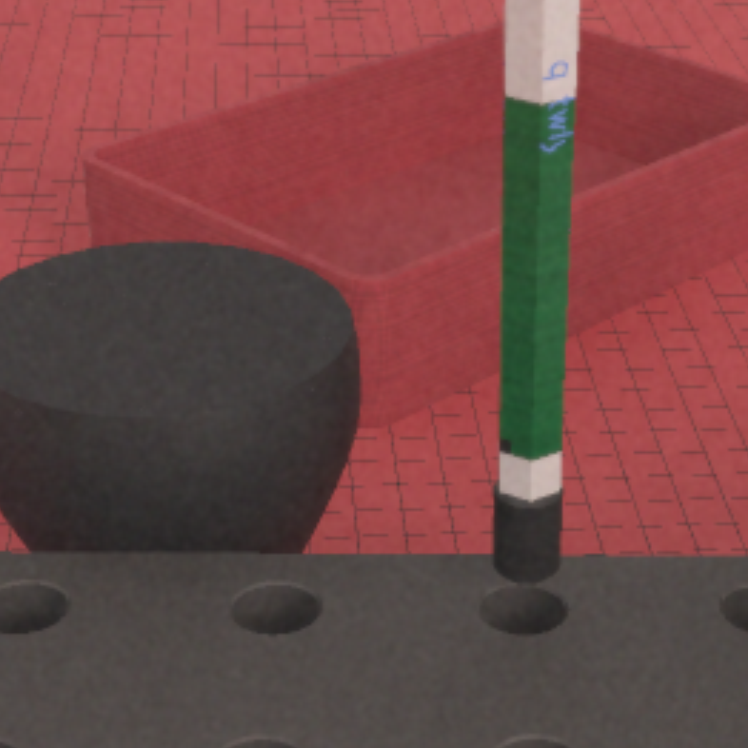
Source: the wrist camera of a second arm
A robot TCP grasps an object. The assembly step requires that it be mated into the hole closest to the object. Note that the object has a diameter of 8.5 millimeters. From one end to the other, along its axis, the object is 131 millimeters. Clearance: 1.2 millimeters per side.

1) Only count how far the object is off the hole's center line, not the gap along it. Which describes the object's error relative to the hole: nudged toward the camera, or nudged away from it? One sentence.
It's nudged away from the camera.
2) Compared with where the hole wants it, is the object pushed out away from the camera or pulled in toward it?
Pushed out
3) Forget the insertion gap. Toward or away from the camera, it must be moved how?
Toward the camera
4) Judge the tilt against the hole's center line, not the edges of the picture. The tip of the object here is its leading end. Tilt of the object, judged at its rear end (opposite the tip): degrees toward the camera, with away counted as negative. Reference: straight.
2.4°
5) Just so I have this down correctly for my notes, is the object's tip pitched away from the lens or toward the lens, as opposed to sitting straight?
Away
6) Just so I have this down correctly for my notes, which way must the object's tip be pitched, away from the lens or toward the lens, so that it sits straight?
Toward
